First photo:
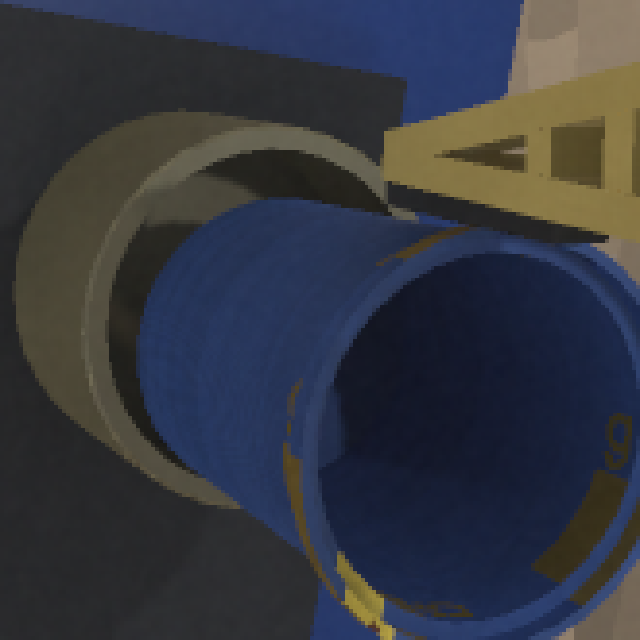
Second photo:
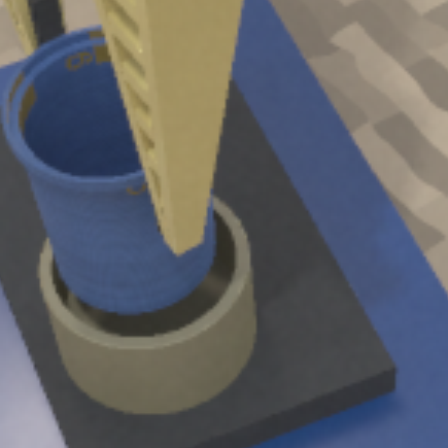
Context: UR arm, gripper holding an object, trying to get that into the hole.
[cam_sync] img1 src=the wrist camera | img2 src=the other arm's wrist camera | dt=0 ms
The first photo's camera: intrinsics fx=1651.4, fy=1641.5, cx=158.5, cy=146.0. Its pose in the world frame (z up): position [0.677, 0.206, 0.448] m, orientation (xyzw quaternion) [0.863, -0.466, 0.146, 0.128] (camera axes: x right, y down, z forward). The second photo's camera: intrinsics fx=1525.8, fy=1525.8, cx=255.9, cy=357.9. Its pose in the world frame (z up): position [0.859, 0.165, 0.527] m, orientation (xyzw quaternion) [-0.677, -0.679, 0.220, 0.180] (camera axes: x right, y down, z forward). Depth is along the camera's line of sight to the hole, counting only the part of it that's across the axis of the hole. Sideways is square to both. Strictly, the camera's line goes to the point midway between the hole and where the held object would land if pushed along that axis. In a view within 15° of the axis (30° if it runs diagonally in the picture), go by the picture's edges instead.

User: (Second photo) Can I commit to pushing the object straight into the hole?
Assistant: Not yet. Move the object 2.1 mm toward the viewer. Then push it straight in.
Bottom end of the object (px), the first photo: (275, 344)
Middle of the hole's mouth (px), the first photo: (268, 319)
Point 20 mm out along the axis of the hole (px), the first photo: (364, 359)
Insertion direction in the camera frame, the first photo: [-0.37, -0.08, 0.92]
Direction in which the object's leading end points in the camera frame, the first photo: [-0.37, -0.09, 0.92]
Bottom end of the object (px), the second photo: (135, 247)
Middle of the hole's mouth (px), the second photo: (143, 259)
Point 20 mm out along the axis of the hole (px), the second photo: (130, 191)
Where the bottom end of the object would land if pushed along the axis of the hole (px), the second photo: (136, 252)
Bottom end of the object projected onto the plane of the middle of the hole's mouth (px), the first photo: (269, 341)
